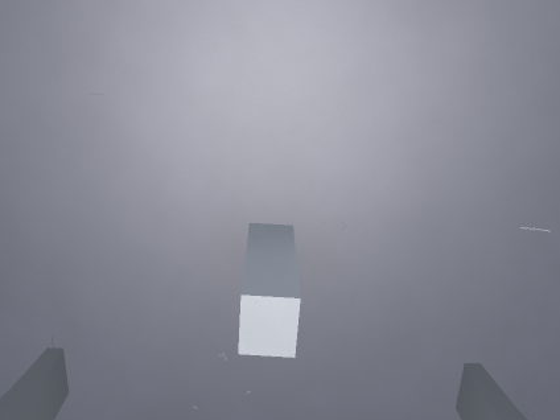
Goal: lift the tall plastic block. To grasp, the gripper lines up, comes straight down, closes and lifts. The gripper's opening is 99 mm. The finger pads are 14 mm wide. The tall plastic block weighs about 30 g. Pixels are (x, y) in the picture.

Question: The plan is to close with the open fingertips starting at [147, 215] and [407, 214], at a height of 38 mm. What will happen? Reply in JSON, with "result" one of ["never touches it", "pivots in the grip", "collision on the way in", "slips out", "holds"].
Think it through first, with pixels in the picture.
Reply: Way in: clear.
Between the pads: nothing. They close 10 mm to the side of it.
Answer: {"result": "never touches it"}
